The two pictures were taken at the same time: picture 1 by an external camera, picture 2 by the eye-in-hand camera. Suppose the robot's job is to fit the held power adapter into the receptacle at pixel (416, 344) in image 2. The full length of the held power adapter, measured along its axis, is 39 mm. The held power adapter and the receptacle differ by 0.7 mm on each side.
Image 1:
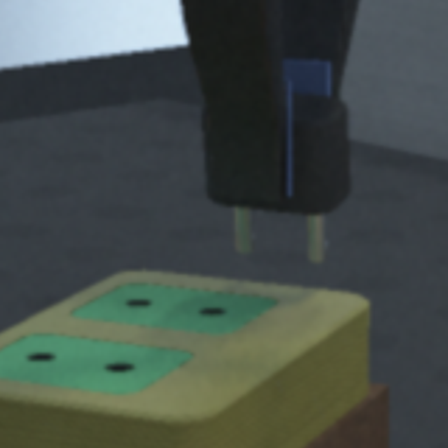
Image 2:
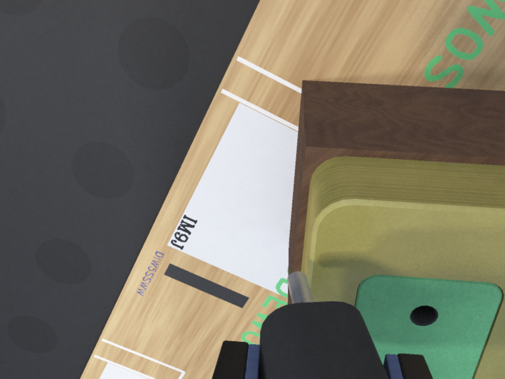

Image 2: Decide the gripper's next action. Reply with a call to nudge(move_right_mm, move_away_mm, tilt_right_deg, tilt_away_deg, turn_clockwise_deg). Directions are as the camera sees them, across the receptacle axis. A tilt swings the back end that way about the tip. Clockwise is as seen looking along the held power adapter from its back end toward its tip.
nudge(27.3, 21.1, -10, -1, 1)
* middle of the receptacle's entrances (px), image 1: [175, 307]
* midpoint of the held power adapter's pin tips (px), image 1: [282, 255]
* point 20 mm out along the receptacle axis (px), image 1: [174, 223]
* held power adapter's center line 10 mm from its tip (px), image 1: [280, 217]
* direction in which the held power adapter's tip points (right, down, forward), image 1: [0.06, 0.93, 0.36]
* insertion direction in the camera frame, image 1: [0.01, 0.98, 0.20]
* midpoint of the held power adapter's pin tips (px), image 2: [293, 311]
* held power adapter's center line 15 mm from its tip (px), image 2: [306, 362]
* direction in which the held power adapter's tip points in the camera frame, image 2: [-0.10, -0.47, 0.88]
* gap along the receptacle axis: 6.4 mm
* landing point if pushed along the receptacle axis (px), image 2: [293, 292]
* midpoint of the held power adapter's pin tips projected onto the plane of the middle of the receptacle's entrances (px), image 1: [282, 281]
